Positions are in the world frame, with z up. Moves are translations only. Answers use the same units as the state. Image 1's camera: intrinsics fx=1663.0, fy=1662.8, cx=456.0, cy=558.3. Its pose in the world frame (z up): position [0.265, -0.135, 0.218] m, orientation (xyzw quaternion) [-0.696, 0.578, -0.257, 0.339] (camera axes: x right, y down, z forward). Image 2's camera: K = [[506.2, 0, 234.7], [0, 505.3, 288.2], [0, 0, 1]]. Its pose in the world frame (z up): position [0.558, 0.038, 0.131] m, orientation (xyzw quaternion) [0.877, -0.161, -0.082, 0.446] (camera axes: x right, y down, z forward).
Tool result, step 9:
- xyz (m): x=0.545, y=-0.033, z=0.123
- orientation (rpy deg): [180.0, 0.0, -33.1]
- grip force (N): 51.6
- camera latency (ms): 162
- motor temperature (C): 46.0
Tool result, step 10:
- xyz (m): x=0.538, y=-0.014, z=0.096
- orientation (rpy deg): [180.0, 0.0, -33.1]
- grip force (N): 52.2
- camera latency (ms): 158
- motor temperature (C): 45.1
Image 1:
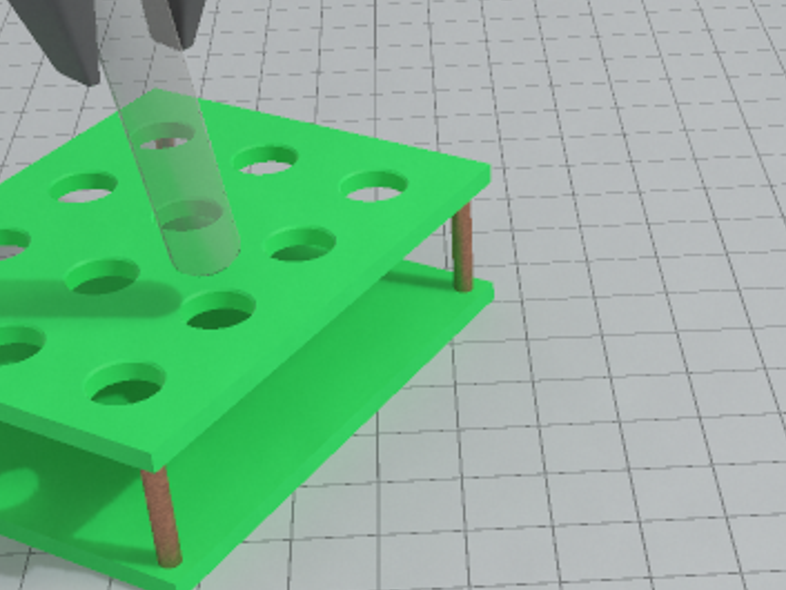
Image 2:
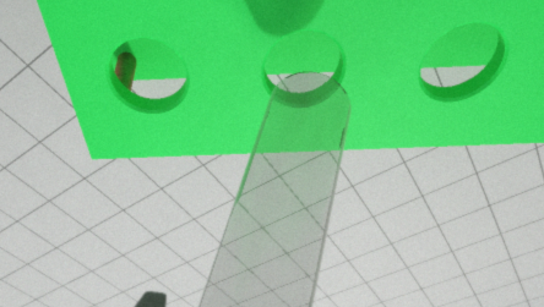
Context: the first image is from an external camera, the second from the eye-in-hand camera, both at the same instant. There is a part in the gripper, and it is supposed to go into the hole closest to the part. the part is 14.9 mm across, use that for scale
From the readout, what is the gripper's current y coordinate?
-0.014 m

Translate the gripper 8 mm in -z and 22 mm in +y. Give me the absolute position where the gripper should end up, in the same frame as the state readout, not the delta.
x=0.538, y=0.008, z=0.088

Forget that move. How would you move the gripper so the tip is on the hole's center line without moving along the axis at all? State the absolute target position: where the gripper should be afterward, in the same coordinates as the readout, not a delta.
x=0.538, y=-0.015, z=0.096

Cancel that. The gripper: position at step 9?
x=0.545, y=-0.033, z=0.123
